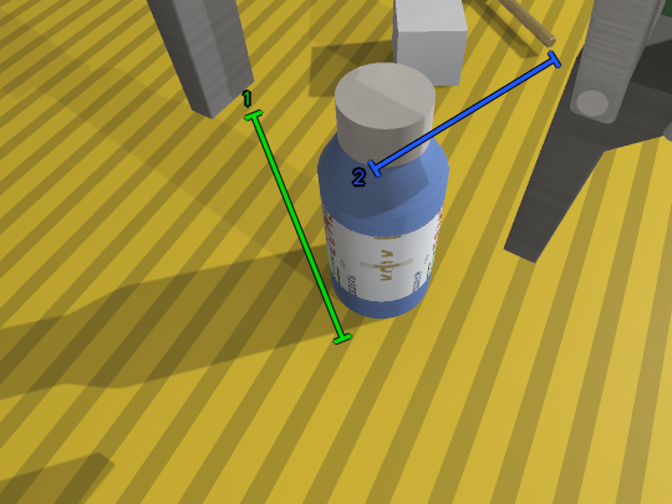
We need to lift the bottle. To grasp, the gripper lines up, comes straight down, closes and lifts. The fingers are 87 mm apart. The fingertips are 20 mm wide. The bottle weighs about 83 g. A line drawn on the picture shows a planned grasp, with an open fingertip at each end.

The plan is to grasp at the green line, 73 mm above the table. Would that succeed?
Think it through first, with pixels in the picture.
Open fingertips: [253, 115] and [342, 338]
Way in: clear.
Between the pads: nothing. They close 6 mm to the side of it.
Answer: No
